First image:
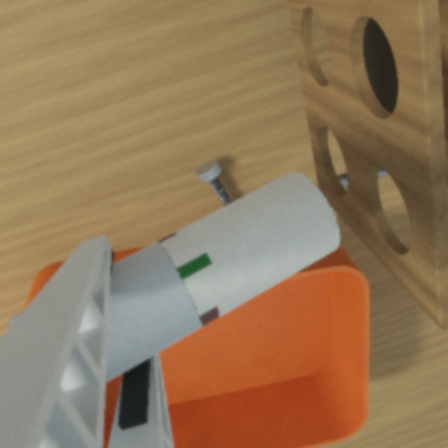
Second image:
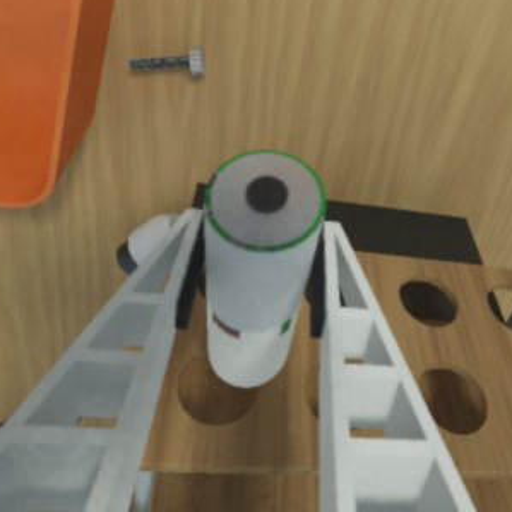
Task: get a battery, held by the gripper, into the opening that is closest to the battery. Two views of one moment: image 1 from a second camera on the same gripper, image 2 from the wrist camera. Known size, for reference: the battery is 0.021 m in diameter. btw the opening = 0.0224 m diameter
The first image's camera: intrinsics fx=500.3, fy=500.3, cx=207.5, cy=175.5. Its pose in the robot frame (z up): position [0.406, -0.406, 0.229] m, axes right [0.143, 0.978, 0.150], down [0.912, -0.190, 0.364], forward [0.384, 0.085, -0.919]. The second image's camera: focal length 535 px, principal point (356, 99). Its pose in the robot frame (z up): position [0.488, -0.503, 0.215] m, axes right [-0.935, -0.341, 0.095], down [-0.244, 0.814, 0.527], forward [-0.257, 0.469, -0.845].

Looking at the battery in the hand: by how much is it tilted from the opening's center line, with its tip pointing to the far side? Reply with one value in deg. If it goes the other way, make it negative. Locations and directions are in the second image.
+15
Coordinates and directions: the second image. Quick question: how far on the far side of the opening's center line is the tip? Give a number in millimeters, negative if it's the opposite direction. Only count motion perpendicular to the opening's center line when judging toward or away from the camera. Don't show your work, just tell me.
+1
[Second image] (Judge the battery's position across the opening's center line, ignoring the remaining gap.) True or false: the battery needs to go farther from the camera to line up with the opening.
False
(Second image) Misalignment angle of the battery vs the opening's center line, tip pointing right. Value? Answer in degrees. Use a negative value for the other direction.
+3
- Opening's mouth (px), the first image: (387, 210)
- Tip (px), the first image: (312, 210)
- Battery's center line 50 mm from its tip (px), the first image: (120, 315)
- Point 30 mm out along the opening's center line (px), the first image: (269, 244)
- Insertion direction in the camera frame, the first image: [0.96, -0.27, 0.05]
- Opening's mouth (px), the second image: (219, 383)
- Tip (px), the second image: (249, 344)
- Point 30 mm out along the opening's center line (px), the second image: (234, 315)
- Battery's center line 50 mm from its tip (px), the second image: (260, 252)
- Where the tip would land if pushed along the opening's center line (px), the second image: (239, 383)
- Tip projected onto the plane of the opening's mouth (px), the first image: (384, 189)
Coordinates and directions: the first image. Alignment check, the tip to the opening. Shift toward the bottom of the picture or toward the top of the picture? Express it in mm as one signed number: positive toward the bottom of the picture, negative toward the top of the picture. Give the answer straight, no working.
+5
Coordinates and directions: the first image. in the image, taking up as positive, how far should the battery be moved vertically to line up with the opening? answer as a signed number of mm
-5 mm
